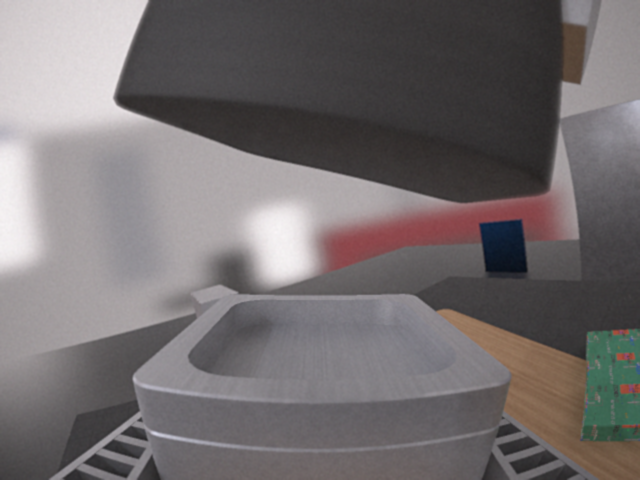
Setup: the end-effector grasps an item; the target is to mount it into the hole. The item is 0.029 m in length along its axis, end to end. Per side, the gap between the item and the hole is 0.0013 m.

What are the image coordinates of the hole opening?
[321, 327]
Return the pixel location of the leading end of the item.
[332, 159]
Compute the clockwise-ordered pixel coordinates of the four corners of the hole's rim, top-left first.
[239, 298], [400, 298], [473, 368], [171, 370]
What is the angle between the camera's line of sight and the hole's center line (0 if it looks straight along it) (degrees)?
71 deg
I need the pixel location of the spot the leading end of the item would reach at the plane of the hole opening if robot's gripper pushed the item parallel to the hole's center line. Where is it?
[330, 376]
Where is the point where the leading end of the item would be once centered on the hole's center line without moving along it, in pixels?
[321, 179]
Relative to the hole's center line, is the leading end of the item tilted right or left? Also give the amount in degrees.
Left, 14 deg
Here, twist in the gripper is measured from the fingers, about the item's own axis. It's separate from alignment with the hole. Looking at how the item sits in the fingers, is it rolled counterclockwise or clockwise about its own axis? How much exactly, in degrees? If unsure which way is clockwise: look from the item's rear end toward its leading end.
Counterclockwise, 27 deg
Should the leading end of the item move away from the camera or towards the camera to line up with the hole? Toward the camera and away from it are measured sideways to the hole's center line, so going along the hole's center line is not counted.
Away
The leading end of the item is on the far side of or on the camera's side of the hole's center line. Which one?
Camera's side
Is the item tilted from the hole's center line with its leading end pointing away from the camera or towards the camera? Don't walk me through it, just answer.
Away
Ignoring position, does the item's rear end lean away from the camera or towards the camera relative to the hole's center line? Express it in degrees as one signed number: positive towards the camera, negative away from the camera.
4
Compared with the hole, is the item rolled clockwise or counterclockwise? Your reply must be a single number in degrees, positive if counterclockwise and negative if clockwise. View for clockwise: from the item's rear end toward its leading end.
-13
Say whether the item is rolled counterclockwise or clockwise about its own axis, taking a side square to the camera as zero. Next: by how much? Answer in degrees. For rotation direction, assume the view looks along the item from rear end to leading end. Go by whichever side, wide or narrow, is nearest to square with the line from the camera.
Clockwise, 12 deg
